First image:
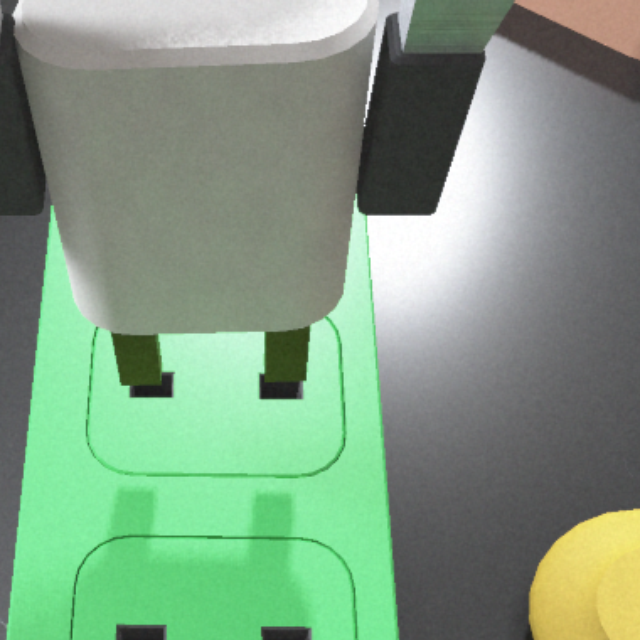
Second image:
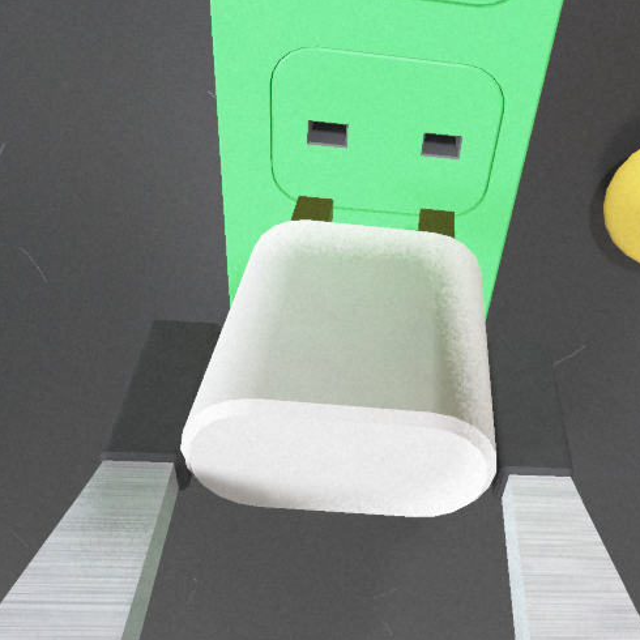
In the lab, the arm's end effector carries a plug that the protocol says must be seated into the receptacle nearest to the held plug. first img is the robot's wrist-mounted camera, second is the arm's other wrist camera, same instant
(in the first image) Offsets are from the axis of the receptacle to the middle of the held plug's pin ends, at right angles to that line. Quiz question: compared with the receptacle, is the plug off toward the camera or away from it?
Toward it
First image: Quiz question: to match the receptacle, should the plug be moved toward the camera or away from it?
Away from it
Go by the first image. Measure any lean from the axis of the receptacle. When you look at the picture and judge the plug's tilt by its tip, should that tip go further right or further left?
The tip should go further left.
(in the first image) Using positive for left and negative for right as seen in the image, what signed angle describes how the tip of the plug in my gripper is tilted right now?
-3°
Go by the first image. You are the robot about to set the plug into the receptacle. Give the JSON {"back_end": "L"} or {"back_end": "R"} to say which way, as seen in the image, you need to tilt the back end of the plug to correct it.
{"back_end": "R"}
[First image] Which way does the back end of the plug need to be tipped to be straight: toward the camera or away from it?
The back end needs to be tipped toward the camera.
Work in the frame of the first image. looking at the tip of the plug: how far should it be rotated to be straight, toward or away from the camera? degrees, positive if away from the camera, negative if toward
+6°
